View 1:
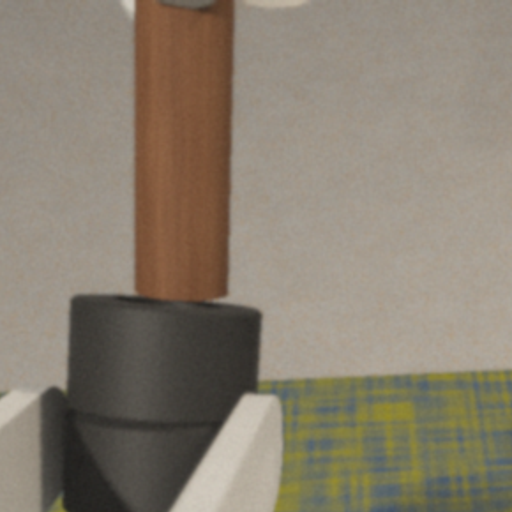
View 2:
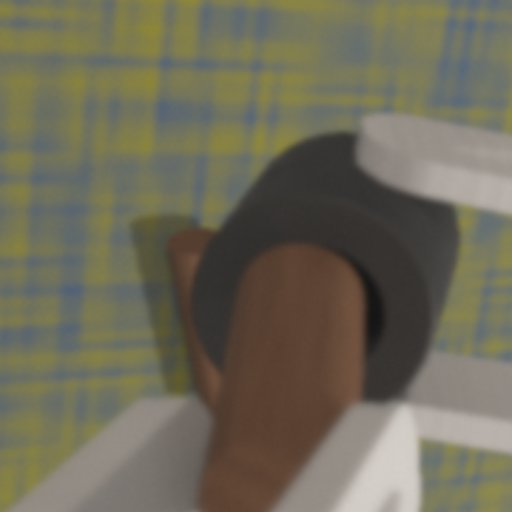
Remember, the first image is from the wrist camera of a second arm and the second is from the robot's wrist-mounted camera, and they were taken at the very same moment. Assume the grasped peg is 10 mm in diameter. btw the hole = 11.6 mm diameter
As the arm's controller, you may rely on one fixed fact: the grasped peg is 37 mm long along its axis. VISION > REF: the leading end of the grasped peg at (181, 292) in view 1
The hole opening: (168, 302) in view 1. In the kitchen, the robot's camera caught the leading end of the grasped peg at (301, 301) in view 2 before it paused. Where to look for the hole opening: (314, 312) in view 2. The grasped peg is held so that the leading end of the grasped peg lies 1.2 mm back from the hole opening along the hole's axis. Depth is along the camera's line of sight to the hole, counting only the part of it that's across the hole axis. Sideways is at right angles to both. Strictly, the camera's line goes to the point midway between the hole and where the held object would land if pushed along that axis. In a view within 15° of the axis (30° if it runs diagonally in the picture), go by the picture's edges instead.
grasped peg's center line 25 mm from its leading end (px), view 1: (184, 53)
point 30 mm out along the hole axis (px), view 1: (183, 16)
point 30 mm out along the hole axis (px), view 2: (243, 453)
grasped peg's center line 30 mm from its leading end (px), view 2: (284, 458)
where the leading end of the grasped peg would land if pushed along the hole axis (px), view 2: (303, 296)
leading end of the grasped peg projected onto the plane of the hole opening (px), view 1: (181, 302)
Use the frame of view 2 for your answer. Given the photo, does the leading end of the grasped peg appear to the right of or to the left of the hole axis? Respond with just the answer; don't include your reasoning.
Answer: left
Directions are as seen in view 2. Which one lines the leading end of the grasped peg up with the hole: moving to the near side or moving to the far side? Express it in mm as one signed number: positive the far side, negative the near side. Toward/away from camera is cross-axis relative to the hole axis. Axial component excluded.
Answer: 0.8
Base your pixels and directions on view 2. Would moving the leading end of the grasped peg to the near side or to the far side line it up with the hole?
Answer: far side
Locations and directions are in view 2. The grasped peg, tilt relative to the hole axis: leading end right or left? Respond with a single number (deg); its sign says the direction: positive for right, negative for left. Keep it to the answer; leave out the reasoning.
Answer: -7
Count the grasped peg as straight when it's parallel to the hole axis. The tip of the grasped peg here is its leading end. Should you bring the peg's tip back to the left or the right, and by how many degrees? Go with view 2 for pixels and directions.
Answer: The right, 7°
